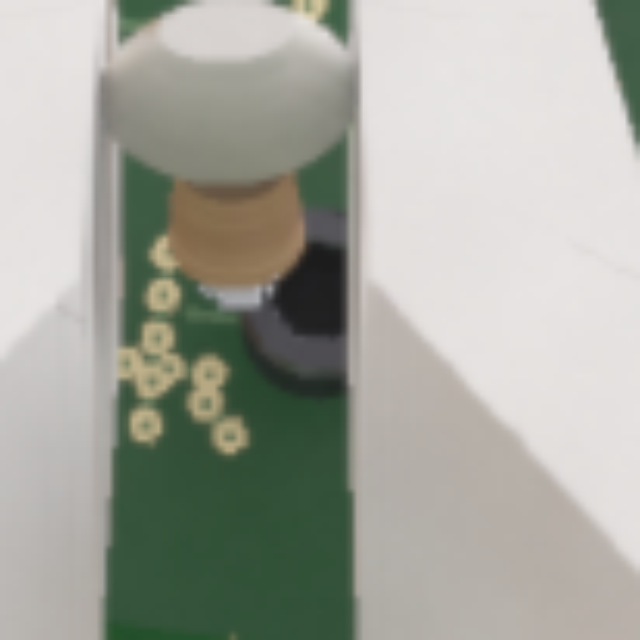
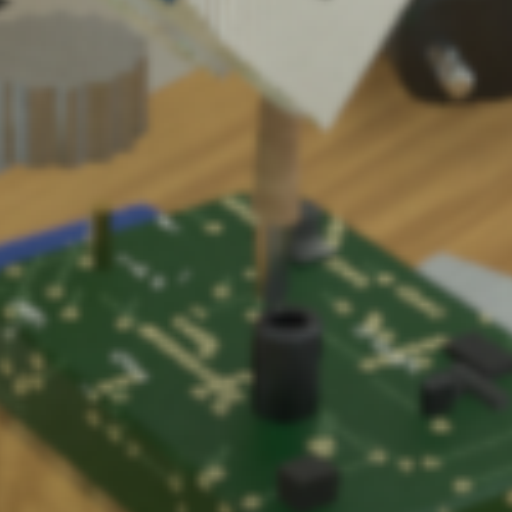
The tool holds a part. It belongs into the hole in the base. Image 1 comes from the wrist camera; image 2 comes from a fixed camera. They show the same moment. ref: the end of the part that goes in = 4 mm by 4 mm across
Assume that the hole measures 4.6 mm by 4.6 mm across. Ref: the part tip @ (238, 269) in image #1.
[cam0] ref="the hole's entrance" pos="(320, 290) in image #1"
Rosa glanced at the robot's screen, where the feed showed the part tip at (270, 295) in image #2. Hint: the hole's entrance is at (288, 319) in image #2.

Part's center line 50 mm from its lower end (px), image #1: (228, 75)
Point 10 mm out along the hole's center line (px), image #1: (323, 263)
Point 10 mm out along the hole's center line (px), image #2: (291, 244)
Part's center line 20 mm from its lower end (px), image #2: (278, 142)
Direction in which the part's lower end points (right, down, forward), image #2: [0.03, 0.78, 0.62]
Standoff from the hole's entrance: 1.2 mm
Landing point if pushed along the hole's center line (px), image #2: (270, 304)
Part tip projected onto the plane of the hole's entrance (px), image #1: (238, 272)
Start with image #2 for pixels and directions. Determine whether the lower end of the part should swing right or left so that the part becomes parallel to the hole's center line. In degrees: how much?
0°
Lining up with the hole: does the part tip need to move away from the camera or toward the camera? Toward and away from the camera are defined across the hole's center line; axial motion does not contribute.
Toward
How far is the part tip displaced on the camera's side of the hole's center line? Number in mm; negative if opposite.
-3.6
